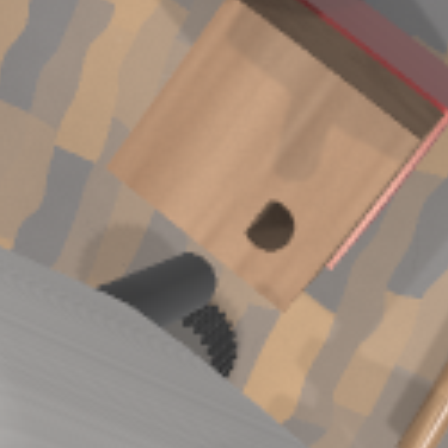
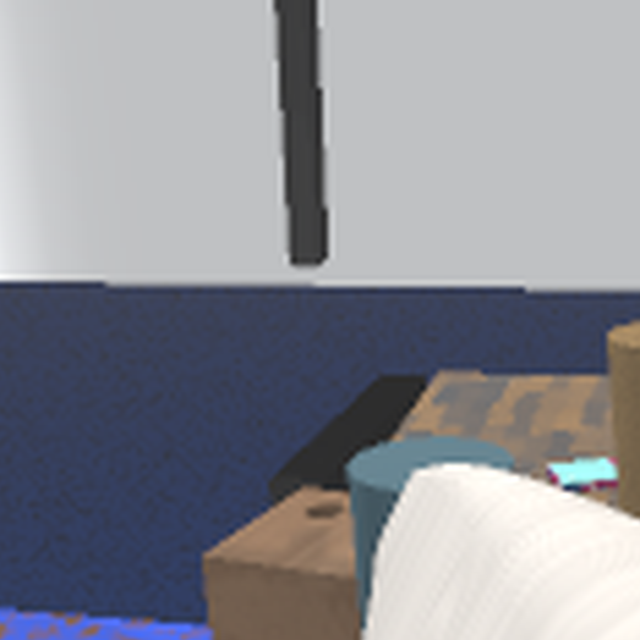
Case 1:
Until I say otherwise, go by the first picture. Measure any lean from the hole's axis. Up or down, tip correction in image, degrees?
Up 4°
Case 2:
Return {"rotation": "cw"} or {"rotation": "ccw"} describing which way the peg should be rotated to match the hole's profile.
{"rotation": "cw"}
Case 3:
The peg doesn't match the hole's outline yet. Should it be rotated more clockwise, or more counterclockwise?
It should be rotated more clockwise.
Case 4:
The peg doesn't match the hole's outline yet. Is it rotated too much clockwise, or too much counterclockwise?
It's rotated too much counterclockwise.
